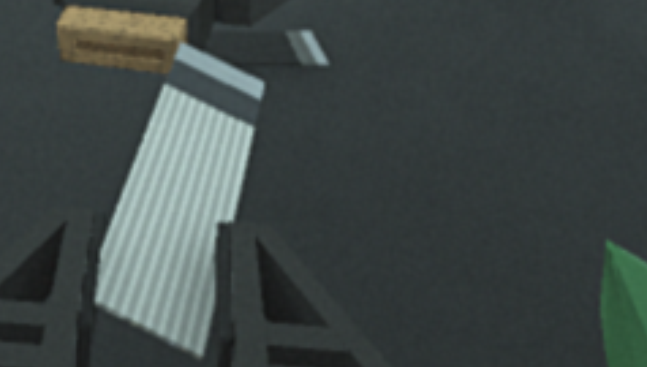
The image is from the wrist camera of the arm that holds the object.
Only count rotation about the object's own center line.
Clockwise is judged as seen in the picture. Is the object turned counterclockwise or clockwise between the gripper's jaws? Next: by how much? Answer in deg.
Clockwise, 19 deg

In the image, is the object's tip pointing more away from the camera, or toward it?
Away
